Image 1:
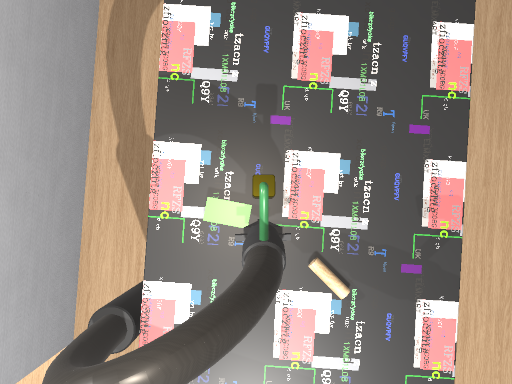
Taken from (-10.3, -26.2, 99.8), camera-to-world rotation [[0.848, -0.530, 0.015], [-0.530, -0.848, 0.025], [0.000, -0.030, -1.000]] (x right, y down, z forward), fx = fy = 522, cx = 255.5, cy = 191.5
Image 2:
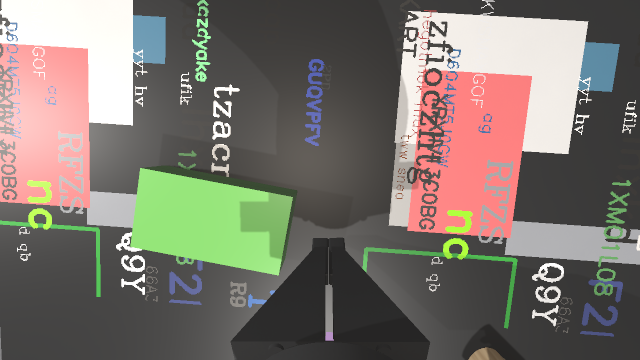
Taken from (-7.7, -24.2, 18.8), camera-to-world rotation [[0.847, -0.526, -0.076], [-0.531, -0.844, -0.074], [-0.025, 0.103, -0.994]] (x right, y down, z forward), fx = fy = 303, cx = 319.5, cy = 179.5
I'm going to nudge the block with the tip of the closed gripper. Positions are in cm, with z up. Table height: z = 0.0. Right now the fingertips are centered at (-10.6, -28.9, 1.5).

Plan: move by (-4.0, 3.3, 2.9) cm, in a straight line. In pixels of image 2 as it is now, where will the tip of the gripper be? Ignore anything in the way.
(225, 246)

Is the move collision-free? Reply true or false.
false
